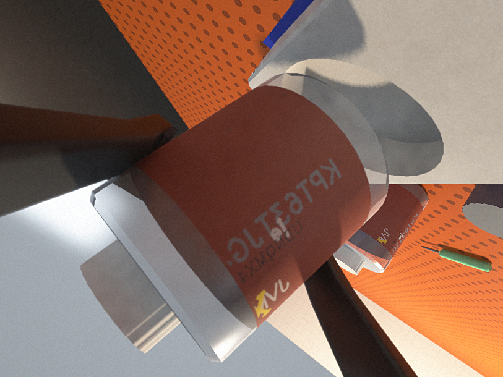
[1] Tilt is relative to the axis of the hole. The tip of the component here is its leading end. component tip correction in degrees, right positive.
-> -14
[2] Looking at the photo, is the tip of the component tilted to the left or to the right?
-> To the right.
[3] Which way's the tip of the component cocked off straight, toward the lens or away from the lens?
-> Away
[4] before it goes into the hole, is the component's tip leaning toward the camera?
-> no
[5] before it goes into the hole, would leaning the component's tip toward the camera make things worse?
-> no
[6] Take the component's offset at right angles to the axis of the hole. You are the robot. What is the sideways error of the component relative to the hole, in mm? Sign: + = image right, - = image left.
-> -5.9 mm
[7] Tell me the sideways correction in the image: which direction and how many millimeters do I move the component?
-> Right, 5.9 mm
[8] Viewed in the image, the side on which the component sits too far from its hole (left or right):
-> Left
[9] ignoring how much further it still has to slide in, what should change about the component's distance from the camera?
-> make it closer
